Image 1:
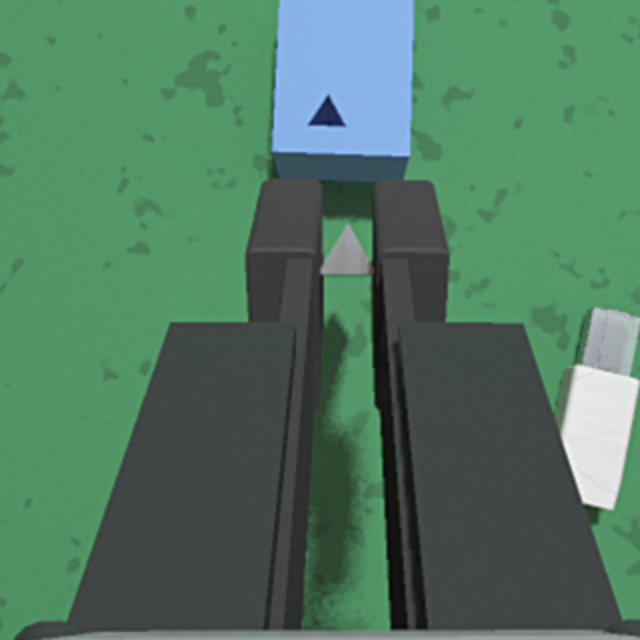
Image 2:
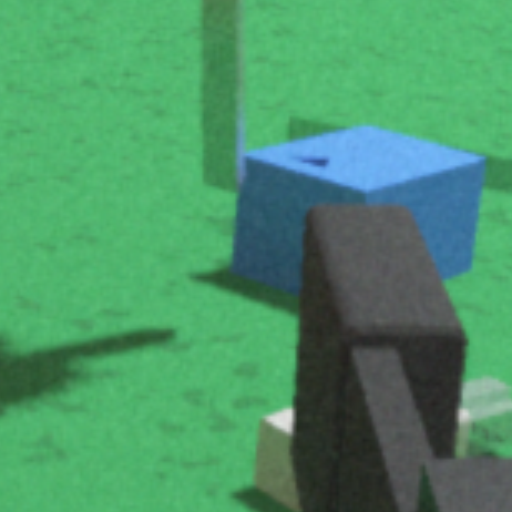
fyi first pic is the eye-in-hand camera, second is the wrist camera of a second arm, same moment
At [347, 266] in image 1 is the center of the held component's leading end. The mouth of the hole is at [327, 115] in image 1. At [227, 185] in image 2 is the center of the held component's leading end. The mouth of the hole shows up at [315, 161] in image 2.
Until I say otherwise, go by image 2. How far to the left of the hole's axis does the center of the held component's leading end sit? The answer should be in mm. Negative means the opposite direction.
16

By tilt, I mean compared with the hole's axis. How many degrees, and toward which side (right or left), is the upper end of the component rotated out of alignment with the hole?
4° to the left

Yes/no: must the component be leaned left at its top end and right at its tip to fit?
no

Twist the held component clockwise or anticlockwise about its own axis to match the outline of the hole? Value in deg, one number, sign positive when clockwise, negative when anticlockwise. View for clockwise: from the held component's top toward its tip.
2

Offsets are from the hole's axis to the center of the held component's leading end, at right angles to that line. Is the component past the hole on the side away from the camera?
No

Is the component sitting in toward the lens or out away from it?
in

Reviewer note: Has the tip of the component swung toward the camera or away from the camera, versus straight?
The tip has swung 6° away from the camera.

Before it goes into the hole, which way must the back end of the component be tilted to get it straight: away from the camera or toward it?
The back end must be tilted 6° away from the camera.

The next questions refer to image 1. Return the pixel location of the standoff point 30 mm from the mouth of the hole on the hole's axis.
[324, 68]

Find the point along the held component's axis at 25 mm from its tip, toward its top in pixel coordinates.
[347, 264]

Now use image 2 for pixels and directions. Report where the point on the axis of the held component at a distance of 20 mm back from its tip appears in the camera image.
[227, 82]

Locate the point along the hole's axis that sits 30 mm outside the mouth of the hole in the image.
[329, 17]

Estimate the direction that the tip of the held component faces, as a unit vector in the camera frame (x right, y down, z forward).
[0.02, 0.89, 0.46]

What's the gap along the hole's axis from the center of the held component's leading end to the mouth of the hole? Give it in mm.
2 mm

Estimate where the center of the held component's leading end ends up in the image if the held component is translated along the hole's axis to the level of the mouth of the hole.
[226, 196]

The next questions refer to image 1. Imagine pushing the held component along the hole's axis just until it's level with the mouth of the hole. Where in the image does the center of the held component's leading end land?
[347, 267]

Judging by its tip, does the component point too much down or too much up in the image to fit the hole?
up

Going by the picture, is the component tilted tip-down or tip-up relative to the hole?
tip-up
